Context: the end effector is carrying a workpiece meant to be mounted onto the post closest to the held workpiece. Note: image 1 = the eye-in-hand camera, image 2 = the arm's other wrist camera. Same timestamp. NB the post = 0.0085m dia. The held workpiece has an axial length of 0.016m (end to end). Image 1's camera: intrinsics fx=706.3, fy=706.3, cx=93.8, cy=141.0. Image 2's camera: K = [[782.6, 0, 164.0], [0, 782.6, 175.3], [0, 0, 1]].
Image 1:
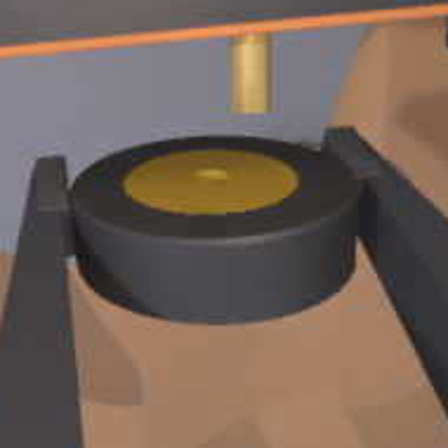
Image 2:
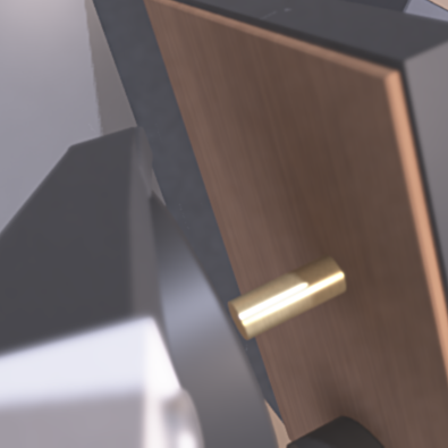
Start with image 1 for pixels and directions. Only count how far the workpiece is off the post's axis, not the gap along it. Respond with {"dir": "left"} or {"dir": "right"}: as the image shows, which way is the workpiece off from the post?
{"dir": "left"}

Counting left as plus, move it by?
-9.0 mm

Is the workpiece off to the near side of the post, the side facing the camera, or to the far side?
near

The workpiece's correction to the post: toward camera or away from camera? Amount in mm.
Away from camera, 16.4 mm.

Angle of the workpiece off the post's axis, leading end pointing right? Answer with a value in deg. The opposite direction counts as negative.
0
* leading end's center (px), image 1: (209, 178)
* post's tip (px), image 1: (251, 108)
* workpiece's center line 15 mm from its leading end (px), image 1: (211, 245)
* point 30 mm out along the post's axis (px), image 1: (253, 233)
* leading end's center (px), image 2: (201, 323)
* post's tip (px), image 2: (237, 320)
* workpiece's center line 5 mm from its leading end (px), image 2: (176, 336)
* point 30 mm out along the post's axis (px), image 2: (103, 387)
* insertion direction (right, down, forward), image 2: [0.90, -0.40, 0.18]
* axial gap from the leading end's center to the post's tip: 9.7 mm
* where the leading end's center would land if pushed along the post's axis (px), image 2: (249, 300)
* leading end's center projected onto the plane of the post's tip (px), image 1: (207, 132)
